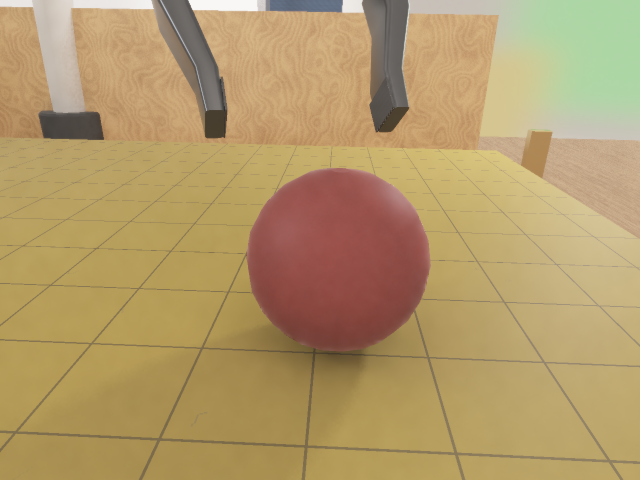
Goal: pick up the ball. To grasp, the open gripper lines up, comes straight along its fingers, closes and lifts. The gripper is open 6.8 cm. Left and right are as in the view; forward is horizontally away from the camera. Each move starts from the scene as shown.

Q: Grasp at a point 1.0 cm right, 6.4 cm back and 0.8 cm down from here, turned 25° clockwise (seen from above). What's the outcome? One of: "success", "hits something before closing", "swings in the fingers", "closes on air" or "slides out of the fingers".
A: closes on air

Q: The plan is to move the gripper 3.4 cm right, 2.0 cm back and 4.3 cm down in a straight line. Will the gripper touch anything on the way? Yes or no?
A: Yes

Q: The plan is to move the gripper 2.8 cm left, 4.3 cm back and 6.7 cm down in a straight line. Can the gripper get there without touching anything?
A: No.

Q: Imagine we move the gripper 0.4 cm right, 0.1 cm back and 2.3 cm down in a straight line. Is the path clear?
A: Yes

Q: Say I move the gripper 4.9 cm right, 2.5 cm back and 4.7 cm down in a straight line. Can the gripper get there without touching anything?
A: No
